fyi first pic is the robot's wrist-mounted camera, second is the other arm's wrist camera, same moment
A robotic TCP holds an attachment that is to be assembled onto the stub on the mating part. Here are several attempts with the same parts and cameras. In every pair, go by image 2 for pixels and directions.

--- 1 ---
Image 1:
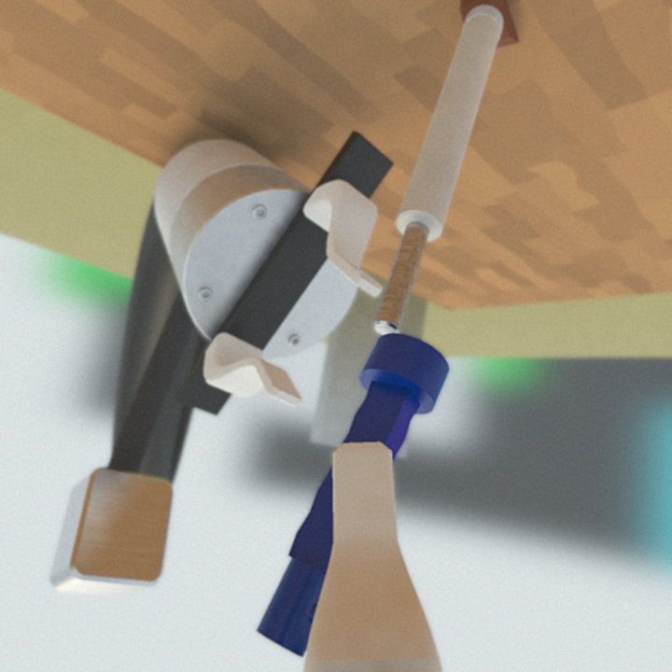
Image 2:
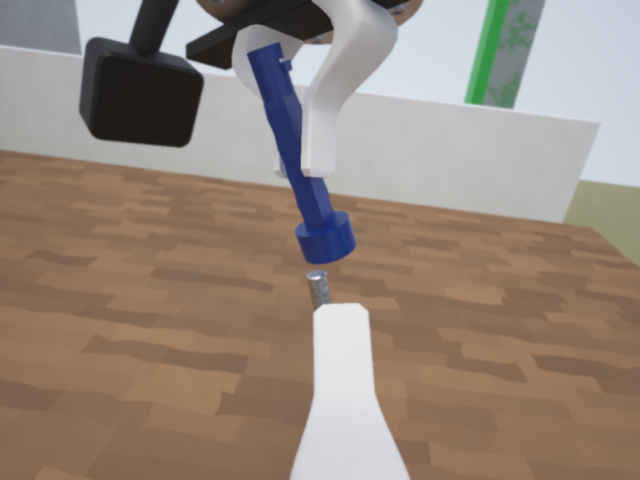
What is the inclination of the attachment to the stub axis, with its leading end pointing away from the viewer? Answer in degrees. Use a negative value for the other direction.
3

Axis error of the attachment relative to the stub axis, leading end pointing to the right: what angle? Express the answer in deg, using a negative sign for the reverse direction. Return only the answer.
8

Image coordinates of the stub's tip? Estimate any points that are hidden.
(316, 273)

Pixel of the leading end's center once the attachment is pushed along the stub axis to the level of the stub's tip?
(332, 263)

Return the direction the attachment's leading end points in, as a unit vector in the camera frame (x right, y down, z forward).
[0.30, 0.87, 0.38]

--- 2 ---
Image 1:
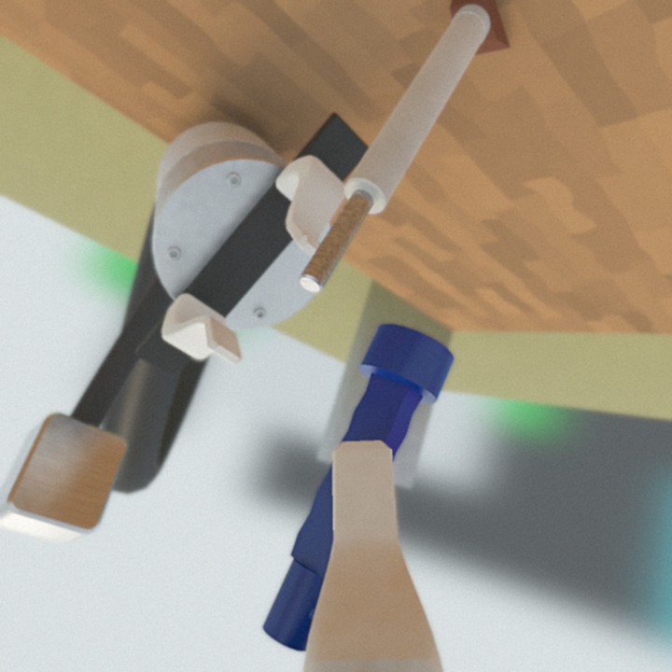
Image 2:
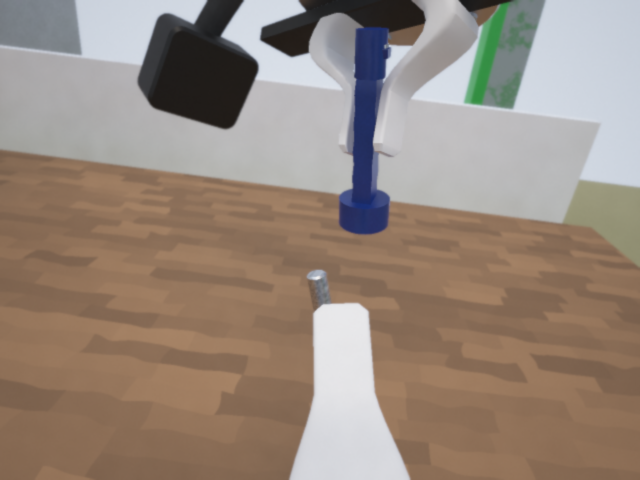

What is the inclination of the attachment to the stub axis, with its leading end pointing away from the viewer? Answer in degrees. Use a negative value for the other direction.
10

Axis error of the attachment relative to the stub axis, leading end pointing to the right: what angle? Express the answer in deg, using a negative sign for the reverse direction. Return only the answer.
-9

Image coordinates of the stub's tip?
(316, 273)

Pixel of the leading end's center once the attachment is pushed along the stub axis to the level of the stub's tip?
(365, 239)

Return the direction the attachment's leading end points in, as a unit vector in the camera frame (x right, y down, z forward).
[0.01, 0.86, 0.50]

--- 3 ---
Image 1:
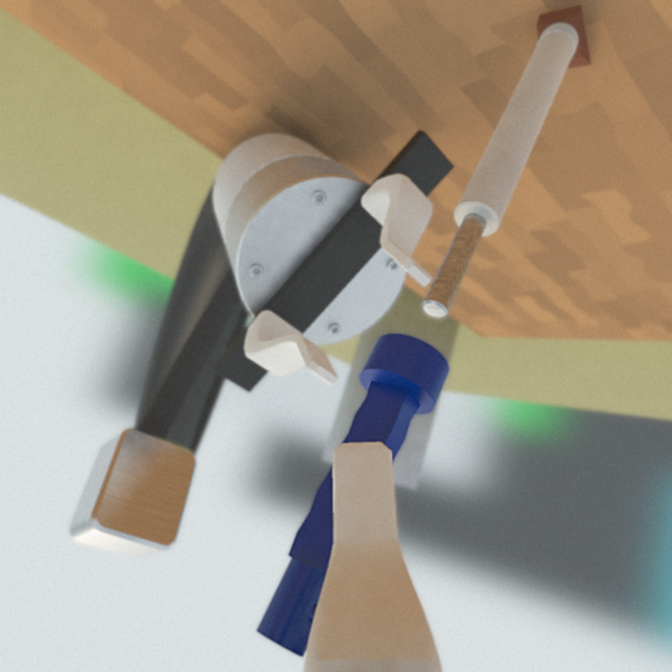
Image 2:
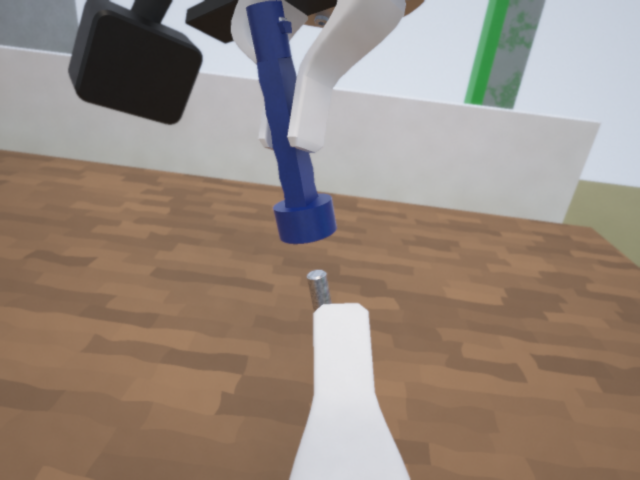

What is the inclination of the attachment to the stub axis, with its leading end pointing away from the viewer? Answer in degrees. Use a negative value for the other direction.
0

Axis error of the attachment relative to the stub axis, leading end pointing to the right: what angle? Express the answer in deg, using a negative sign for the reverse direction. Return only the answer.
0

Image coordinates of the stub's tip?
(316, 273)

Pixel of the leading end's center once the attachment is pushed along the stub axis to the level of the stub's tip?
(316, 273)

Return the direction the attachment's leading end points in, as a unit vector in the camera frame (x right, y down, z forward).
[0.17, 0.92, 0.34]

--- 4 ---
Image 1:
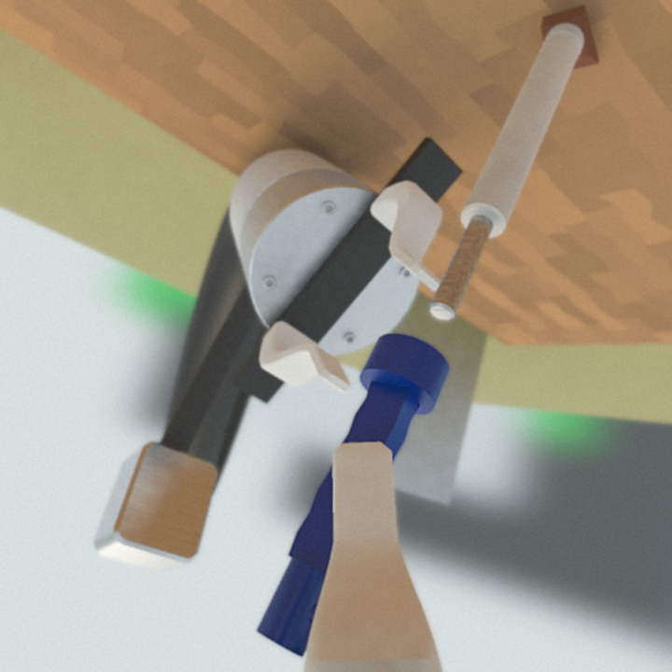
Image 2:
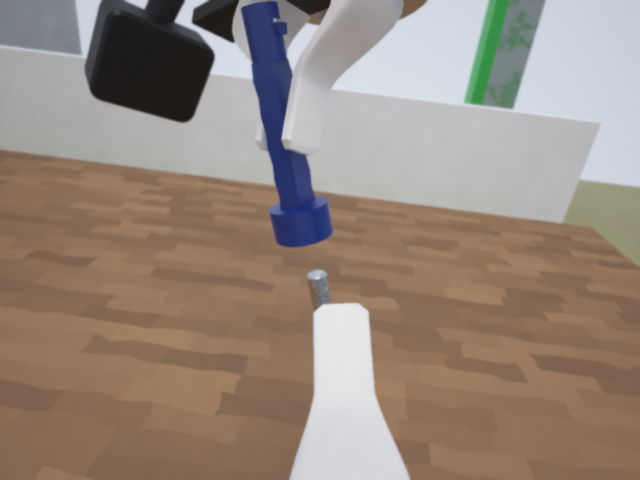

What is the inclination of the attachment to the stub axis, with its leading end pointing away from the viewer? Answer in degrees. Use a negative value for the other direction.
0

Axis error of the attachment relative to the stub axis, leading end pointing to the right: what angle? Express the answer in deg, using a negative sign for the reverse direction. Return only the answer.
0

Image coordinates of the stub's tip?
(316, 273)

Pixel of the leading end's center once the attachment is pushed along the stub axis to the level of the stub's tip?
(312, 275)

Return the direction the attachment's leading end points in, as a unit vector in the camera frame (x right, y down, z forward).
[0.17, 0.92, 0.34]

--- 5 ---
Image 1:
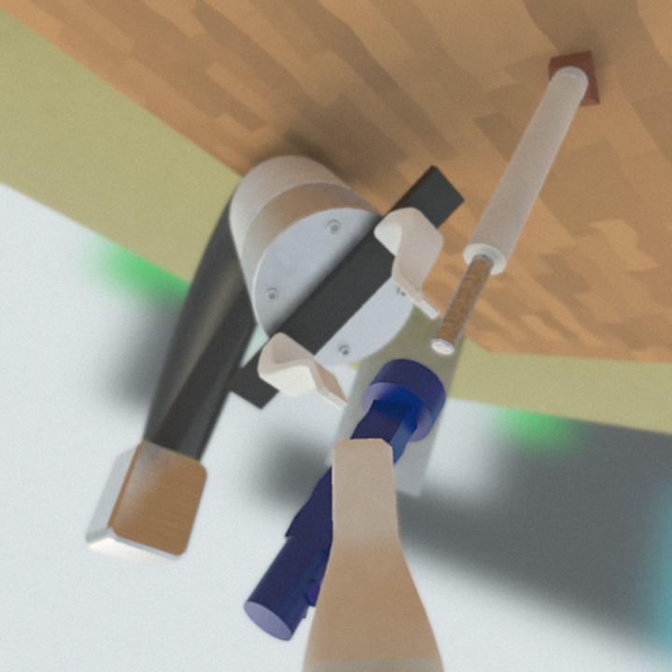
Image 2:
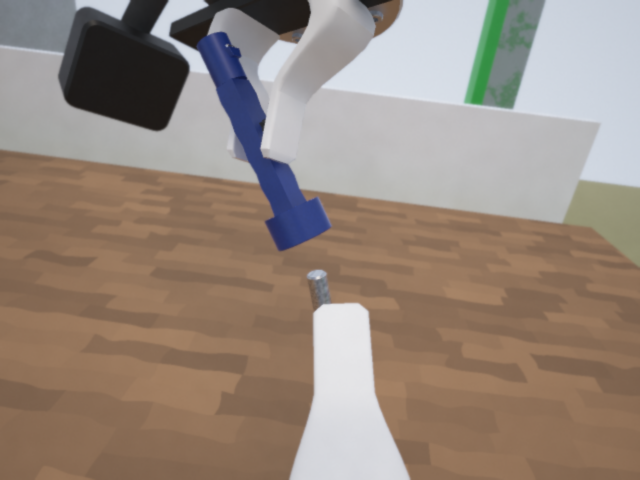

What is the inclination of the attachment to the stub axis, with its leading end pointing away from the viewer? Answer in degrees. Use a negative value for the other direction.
-15

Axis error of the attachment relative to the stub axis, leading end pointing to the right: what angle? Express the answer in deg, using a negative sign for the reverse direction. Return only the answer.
14

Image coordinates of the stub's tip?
(316, 273)

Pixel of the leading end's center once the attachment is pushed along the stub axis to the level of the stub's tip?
(312, 277)

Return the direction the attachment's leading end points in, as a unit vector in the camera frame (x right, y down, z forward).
[0.42, 0.90, 0.10]

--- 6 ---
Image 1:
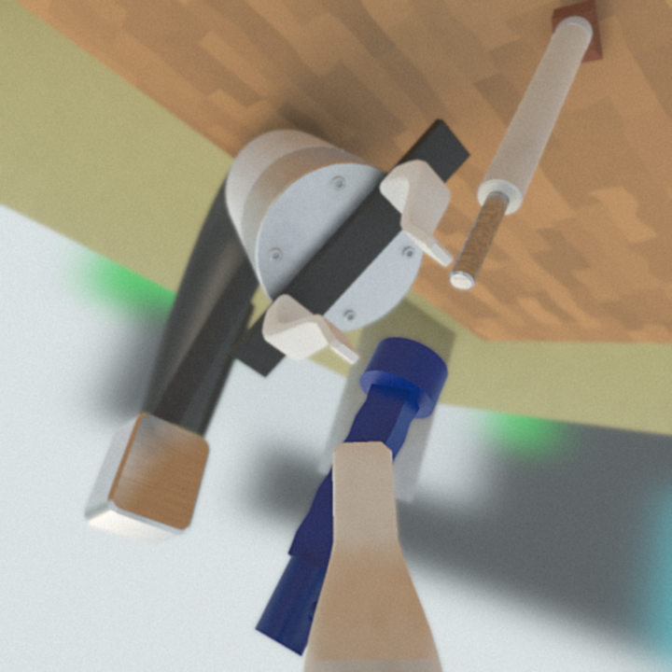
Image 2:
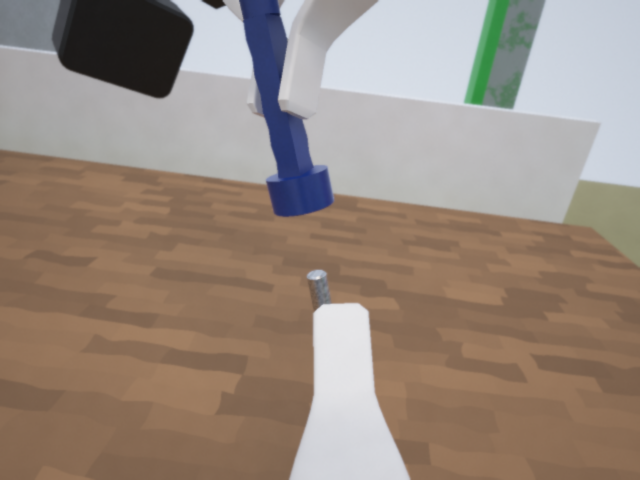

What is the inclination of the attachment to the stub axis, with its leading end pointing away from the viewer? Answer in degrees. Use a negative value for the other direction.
-2

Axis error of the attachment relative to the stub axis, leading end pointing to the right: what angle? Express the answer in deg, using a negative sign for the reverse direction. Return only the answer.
1

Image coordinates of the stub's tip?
(316, 273)

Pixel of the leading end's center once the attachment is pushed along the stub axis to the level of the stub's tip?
(318, 279)

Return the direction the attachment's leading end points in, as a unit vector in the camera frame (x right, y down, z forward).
[0.20, 0.93, 0.32]
